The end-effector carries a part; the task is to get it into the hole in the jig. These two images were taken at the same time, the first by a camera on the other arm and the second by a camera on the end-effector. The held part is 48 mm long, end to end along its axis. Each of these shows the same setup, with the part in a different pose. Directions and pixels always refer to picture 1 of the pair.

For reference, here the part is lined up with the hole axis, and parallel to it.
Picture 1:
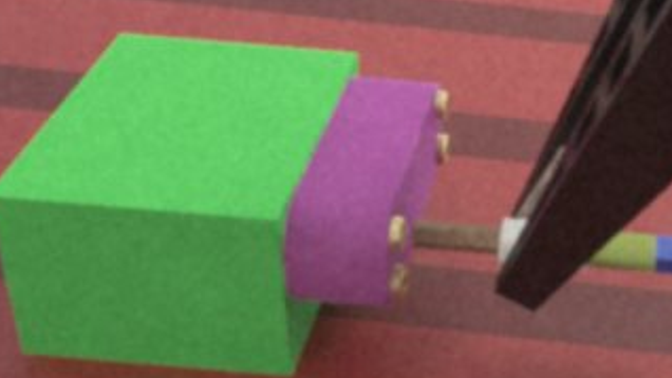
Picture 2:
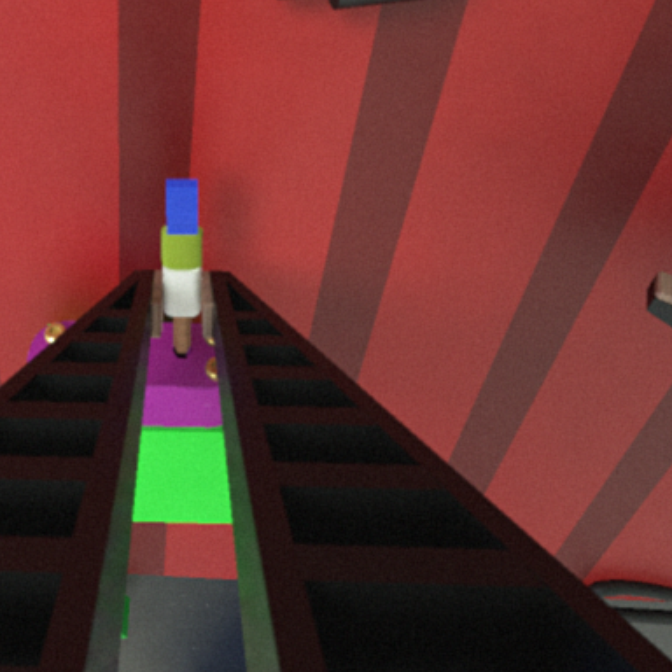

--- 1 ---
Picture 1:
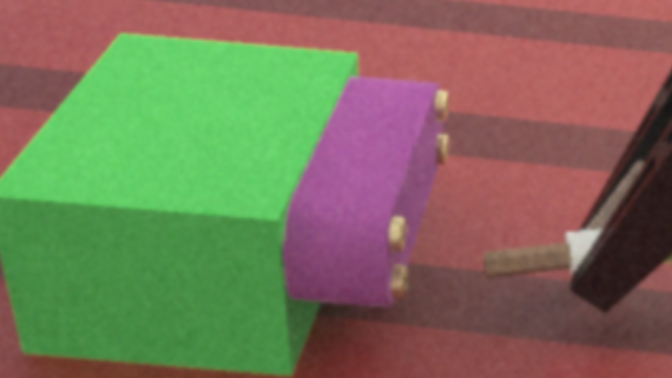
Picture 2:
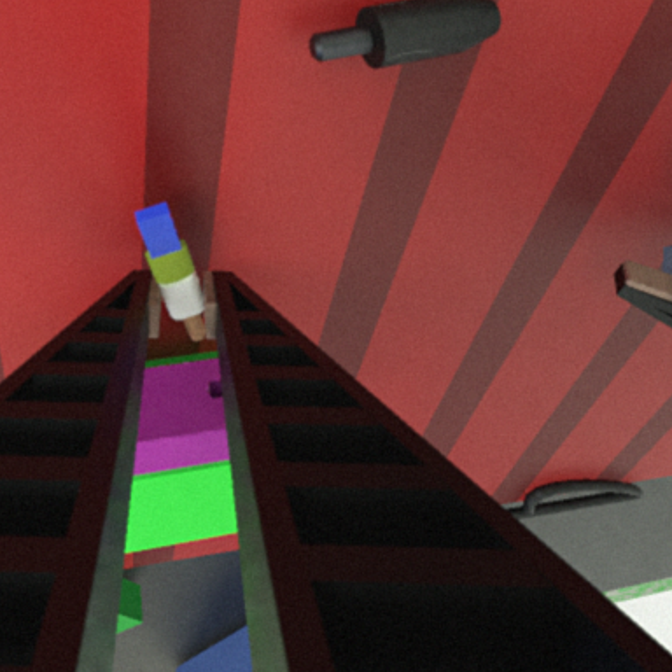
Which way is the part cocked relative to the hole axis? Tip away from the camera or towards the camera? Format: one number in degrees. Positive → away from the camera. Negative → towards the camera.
-8

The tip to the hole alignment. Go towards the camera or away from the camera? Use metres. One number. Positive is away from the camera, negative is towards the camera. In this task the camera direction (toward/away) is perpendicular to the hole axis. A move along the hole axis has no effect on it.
-0.007

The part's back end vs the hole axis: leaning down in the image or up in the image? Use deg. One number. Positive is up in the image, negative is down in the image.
12

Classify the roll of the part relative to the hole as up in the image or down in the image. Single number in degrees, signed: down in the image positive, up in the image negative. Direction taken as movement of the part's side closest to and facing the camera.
3
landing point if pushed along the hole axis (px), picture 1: (408, 259)

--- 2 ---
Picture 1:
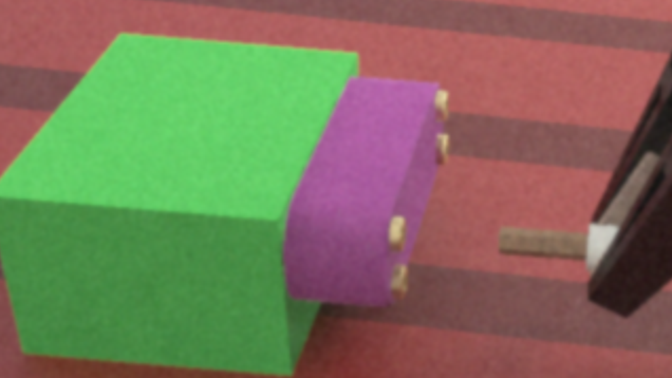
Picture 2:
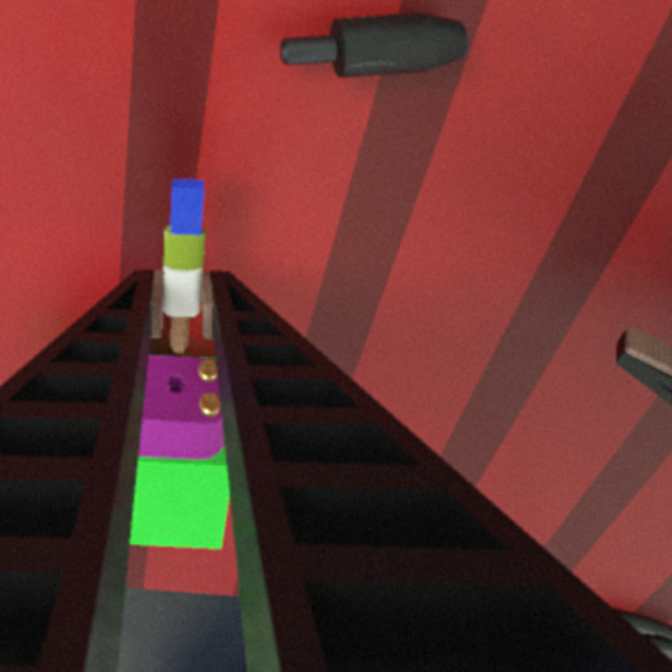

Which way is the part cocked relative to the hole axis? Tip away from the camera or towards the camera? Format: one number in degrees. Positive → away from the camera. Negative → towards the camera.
0

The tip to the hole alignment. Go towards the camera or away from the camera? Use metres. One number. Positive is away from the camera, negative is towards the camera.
0.000

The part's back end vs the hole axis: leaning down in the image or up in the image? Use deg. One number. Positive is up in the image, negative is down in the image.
0

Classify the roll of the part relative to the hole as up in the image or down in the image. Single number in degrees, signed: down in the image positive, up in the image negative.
0
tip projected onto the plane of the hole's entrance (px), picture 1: (404, 232)

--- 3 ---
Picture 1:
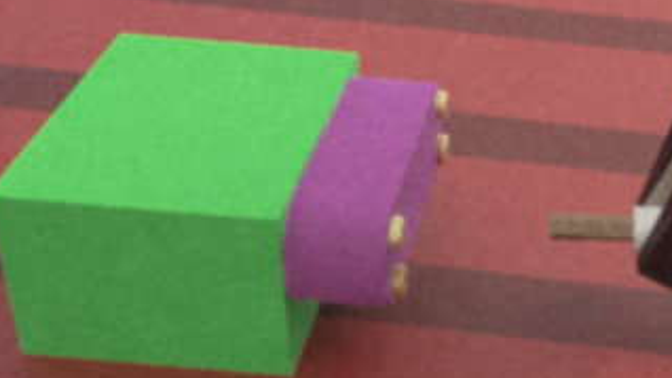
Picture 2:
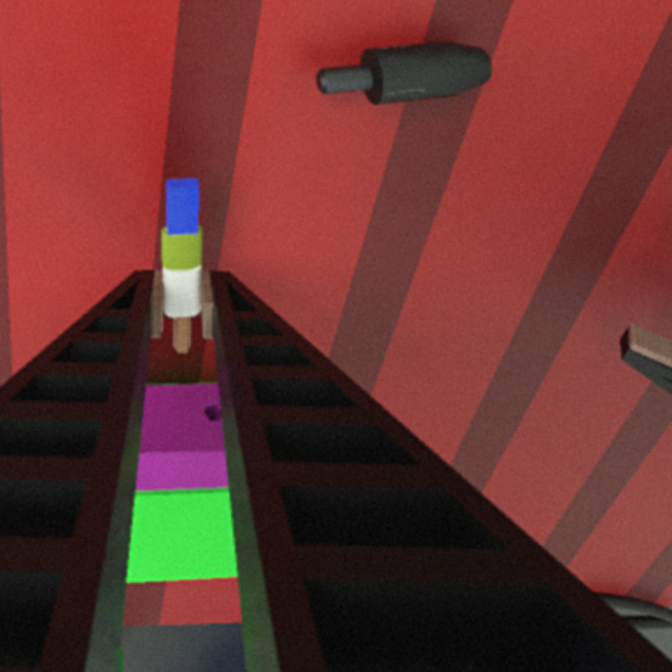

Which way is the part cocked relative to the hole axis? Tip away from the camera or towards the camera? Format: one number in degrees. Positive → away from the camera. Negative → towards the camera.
-2

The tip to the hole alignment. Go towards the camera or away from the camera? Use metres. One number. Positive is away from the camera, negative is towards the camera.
-0.009

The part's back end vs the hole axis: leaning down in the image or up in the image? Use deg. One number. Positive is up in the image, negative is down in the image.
3

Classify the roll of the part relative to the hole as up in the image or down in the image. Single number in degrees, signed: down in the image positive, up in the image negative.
1
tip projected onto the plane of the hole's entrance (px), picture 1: (414, 214)

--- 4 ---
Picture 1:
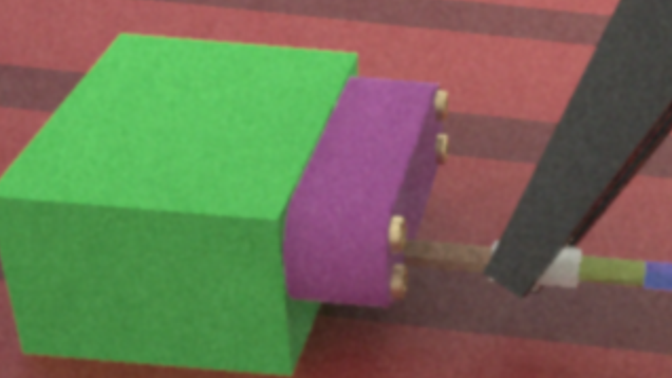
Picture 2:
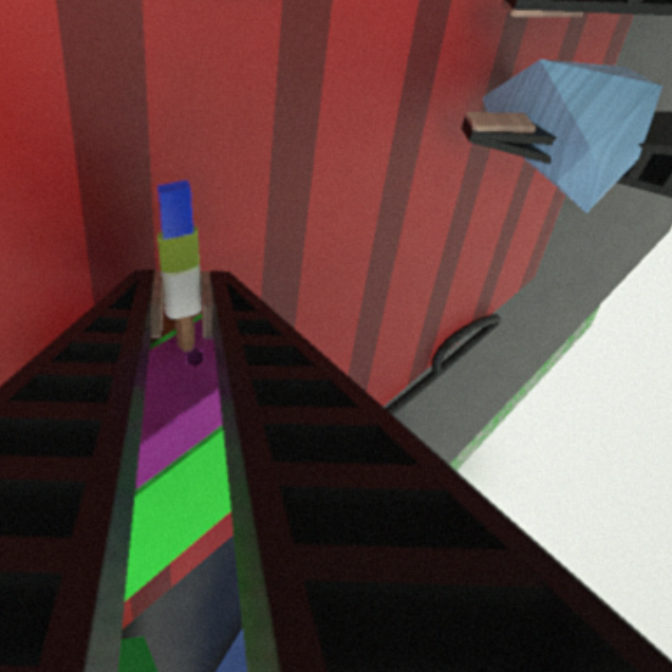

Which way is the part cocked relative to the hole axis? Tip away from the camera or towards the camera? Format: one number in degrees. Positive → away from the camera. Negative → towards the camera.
0

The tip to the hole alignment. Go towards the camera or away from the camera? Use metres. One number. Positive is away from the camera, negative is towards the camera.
-0.002

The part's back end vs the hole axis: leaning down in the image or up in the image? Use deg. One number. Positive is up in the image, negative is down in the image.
0

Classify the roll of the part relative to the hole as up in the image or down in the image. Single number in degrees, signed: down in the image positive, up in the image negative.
-20
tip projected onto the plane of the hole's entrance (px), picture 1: (404, 252)

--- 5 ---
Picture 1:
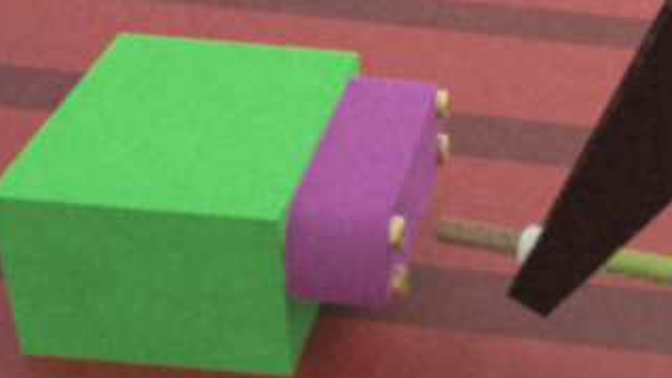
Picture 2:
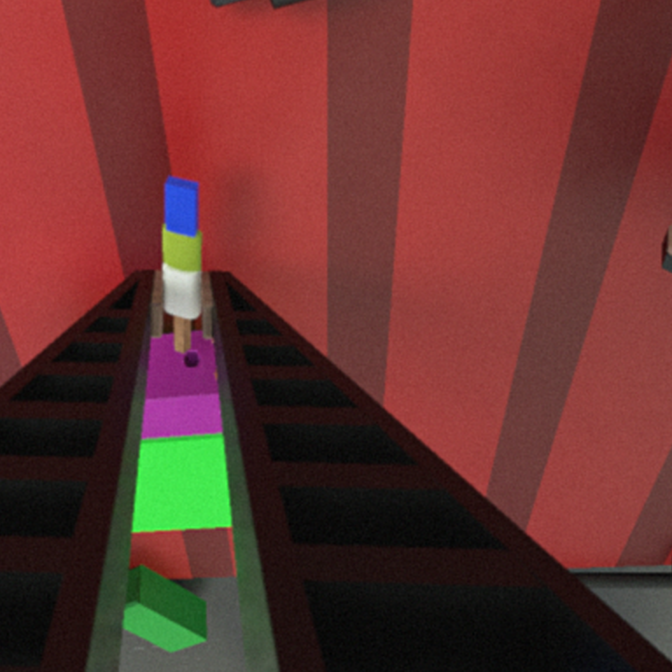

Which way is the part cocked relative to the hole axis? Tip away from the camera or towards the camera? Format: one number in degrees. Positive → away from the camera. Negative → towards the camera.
8

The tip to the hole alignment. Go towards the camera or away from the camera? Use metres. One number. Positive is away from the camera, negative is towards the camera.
-0.001

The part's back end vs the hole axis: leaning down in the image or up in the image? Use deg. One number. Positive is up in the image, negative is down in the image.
-5

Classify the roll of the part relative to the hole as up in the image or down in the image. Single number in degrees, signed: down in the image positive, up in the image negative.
-18
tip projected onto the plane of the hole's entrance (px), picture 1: (405, 226)
